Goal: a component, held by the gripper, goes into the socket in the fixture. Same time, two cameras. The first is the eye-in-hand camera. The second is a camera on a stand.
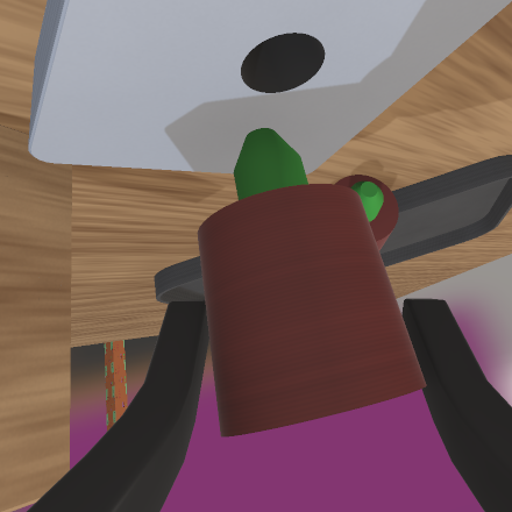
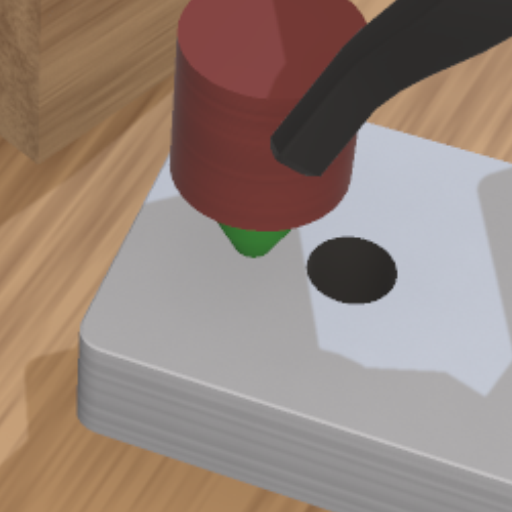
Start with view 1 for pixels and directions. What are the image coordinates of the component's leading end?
(260, 136)
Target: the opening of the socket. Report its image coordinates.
(283, 65)
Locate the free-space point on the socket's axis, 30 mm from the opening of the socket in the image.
(328, 194)
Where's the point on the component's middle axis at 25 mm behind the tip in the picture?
(283, 236)
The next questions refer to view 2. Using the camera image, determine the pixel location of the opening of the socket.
(351, 270)
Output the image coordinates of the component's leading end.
(252, 244)
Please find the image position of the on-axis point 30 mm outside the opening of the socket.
(369, 166)
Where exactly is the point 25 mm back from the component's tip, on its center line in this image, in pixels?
(261, 154)
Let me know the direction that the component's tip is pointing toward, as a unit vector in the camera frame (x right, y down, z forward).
[0.02, 0.69, 0.73]
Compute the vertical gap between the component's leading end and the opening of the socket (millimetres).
4
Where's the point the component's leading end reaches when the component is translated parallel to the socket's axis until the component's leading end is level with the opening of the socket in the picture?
(250, 258)
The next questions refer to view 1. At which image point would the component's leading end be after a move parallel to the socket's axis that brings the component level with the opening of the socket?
(256, 122)
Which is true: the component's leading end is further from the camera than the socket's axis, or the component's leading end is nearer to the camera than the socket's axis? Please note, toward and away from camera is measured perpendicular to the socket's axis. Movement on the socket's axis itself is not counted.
Further
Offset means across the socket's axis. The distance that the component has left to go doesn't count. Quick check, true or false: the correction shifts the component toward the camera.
True
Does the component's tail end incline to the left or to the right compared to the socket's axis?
Left
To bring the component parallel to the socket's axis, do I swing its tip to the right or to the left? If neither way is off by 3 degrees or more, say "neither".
neither
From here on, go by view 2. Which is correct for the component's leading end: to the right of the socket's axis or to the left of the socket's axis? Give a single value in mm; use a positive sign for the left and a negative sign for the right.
20
